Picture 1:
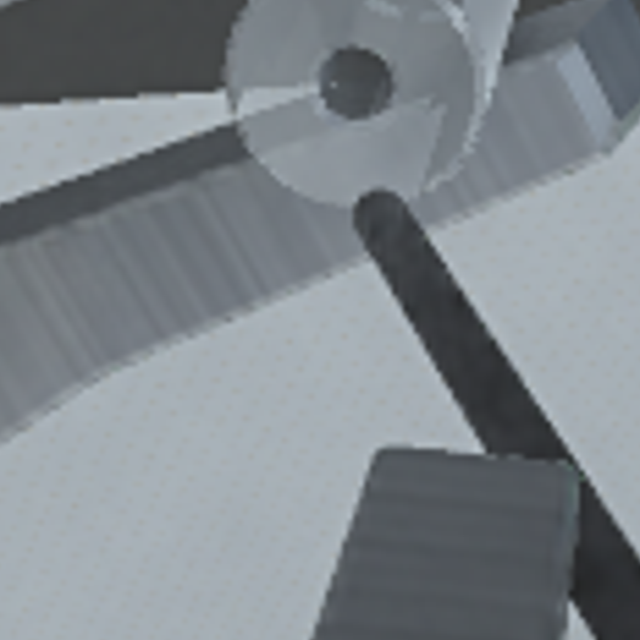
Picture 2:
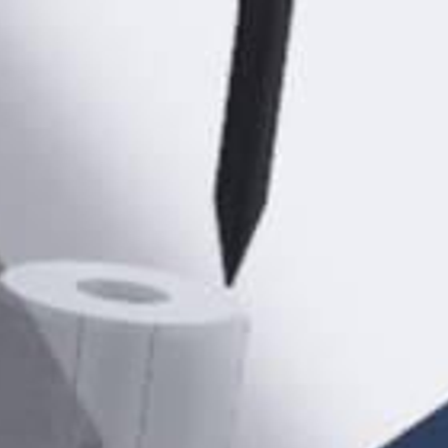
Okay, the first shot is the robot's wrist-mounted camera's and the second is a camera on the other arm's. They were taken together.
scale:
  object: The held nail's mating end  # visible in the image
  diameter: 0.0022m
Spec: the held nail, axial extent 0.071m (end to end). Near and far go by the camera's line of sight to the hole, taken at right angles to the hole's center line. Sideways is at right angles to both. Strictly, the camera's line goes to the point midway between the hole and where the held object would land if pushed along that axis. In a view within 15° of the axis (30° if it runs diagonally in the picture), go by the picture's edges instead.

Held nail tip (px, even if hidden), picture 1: (369, 198)
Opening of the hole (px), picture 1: (354, 87)
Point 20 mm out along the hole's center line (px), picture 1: (282, 265)
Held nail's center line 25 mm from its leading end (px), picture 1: (468, 357)
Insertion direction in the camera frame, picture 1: [0.04, -0.49, 0.87]
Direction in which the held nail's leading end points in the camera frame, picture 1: [-0.21, -0.37, 0.90]
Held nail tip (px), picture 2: (228, 287)
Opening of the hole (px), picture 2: (122, 291)
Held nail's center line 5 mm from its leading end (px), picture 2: (245, 156)
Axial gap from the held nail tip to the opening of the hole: 1.0 mm
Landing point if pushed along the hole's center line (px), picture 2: (224, 312)
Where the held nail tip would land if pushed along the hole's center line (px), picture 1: (372, 190)

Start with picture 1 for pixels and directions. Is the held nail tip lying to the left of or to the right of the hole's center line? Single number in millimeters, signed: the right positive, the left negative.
2.1

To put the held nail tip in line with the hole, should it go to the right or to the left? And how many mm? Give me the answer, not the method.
2.1 mm left

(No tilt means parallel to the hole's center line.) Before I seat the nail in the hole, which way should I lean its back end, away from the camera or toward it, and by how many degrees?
Away from the camera, by 12 degrees.

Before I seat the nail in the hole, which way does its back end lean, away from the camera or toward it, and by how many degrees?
Toward the camera, by 12 degrees.

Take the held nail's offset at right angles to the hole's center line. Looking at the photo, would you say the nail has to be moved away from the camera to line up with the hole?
No

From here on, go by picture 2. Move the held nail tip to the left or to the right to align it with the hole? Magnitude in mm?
4.1 mm left

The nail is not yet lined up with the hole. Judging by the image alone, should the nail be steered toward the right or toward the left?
Toward the left
